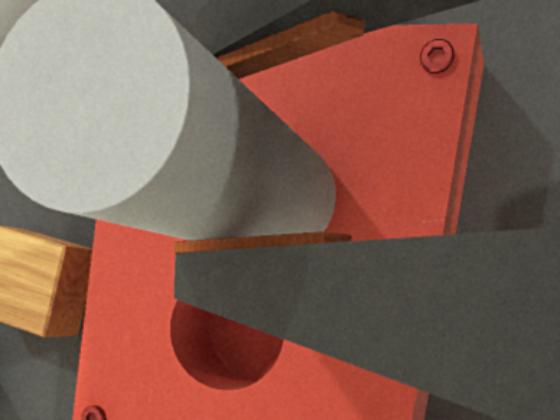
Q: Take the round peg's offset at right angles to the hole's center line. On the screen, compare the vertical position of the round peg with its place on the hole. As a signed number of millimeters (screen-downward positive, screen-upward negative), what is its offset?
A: -25.8 mm
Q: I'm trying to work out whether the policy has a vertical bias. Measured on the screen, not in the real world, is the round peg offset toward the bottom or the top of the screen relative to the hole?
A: Top
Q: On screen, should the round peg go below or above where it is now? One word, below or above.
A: below
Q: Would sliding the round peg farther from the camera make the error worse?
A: No
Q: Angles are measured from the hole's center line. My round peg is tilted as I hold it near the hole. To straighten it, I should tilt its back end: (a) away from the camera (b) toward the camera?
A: a
